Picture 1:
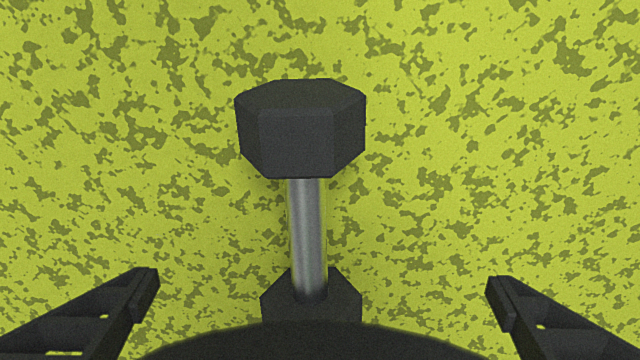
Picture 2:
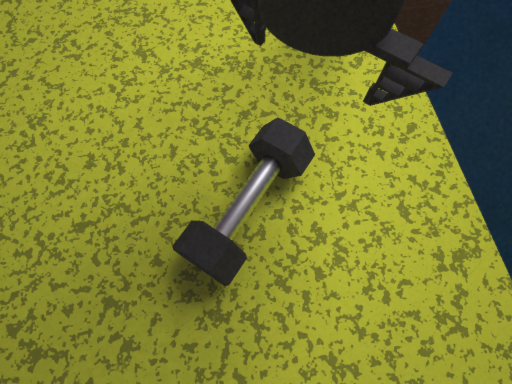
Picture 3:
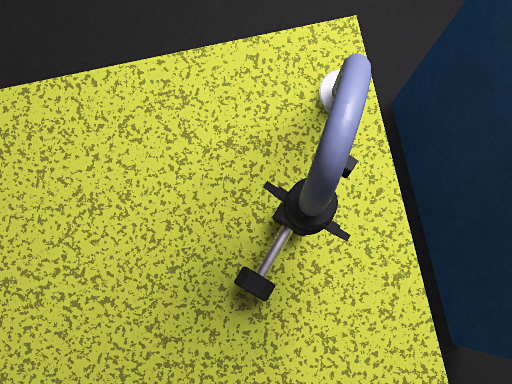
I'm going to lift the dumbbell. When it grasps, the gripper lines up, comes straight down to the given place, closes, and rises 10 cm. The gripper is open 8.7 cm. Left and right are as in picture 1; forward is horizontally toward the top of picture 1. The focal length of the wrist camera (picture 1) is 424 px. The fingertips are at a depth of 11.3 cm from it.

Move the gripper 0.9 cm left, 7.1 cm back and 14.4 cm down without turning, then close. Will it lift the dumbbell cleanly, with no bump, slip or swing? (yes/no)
yes

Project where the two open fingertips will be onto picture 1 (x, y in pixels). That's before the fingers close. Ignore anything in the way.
(243, 213) and (378, 216)
